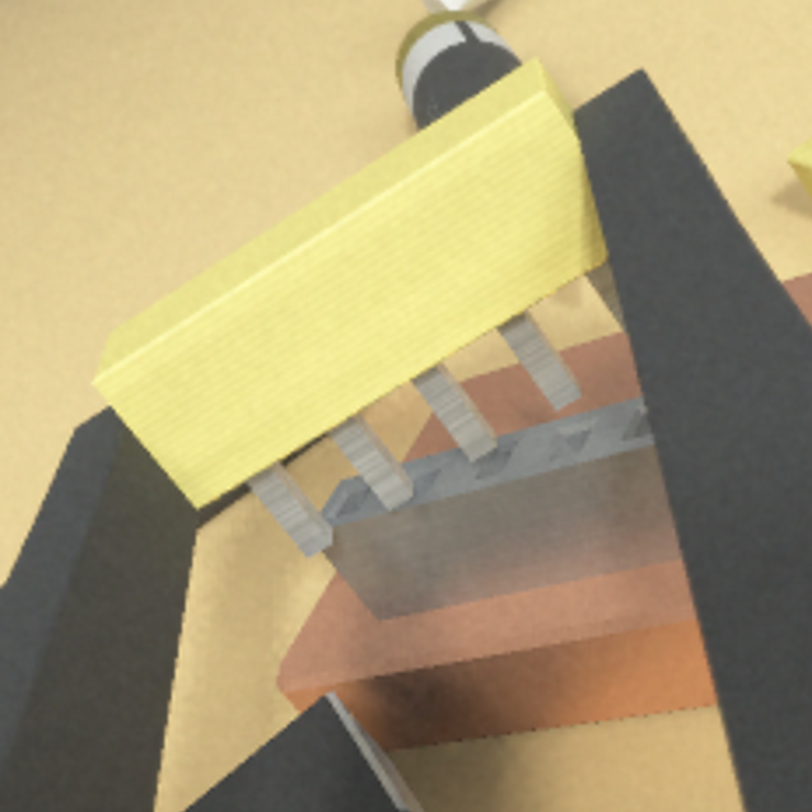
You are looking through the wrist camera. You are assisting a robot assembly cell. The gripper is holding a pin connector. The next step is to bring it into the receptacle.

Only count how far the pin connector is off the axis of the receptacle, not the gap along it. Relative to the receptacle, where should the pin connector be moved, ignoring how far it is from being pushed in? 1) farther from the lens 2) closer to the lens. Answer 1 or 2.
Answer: 1
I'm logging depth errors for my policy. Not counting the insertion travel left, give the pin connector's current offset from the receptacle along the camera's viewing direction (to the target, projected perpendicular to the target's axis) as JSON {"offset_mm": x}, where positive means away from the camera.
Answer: {"offset_mm": -1.3}
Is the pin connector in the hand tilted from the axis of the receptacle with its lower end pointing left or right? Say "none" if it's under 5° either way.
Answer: none
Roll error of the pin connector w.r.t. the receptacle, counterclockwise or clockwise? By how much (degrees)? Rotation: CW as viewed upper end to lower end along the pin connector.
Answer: counterclockwise, 29°
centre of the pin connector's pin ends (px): (483, 447)
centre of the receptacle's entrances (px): (490, 461)
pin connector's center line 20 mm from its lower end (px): (340, 255)
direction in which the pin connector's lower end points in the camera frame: [0.56, 0.76, 0.33]
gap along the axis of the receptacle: 2.0 mm
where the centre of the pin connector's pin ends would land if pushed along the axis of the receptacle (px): (497, 465)
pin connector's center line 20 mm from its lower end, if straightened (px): (340, 255)
